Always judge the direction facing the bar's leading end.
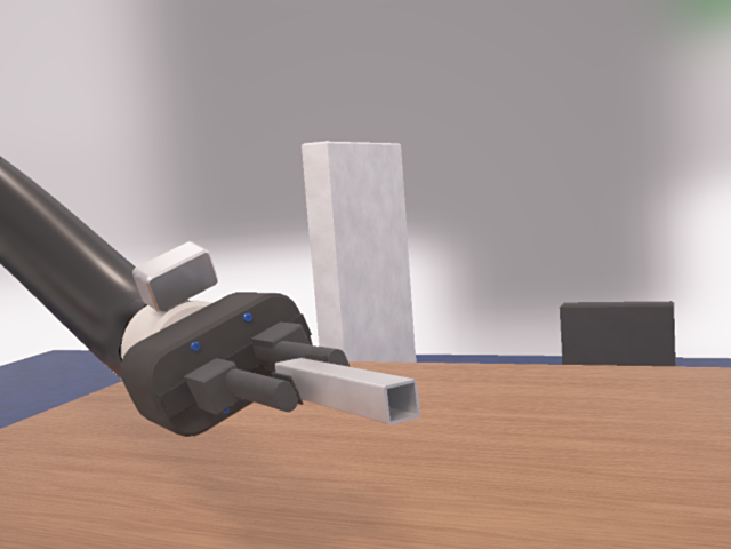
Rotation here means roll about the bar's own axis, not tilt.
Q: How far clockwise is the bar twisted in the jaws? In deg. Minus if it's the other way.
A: 19

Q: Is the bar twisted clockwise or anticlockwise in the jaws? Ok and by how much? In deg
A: Clockwise, 19°
